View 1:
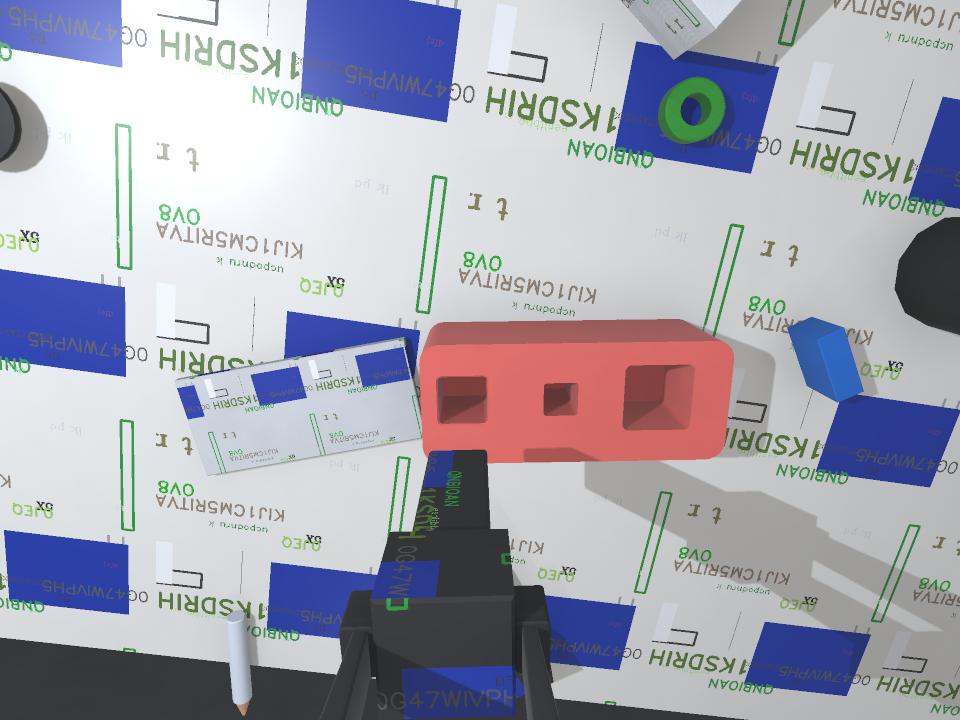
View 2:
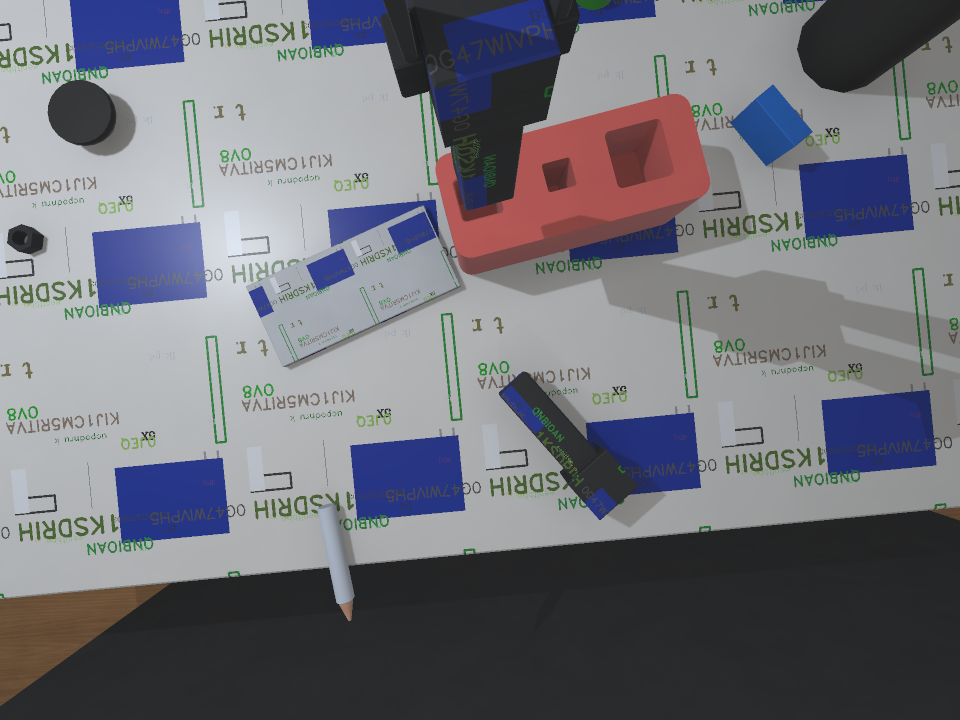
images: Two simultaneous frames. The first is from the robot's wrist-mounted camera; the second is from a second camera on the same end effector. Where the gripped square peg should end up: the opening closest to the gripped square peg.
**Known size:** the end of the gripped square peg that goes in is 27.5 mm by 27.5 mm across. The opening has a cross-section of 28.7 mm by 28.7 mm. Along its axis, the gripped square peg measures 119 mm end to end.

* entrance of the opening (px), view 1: (462, 401)
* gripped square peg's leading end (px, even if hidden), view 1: (458, 476)
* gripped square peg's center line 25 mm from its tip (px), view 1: (457, 500)
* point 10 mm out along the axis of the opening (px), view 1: (462, 407)
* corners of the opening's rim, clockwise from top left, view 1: (437, 377), (487, 377), (487, 423), (439, 424)
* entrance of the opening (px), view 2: (478, 196)
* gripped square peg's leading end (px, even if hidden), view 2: (483, 181)
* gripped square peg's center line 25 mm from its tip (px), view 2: (483, 159)
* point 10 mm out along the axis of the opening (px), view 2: (478, 190)
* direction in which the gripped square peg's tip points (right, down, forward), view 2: [0.02, 0.04, 1.00]
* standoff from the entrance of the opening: 6.45 cm
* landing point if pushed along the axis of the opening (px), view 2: (482, 217)
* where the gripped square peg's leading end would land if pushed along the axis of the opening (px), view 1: (461, 425)
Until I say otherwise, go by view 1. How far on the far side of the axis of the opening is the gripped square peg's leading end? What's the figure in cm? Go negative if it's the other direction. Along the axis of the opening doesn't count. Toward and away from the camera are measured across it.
+1.50
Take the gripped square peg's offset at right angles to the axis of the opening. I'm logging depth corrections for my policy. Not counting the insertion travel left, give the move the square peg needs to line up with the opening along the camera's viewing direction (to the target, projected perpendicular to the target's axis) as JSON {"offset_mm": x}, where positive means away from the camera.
{"offset_mm": -15.0}
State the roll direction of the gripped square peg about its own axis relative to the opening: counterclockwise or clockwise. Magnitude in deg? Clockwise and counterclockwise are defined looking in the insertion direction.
1 degree counterclockwise
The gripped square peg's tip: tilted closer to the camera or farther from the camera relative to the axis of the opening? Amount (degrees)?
3 degrees farther
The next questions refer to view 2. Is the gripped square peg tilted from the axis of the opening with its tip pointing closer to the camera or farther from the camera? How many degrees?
2 degrees closer
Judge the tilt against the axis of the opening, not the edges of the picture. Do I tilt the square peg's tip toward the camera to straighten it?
No.
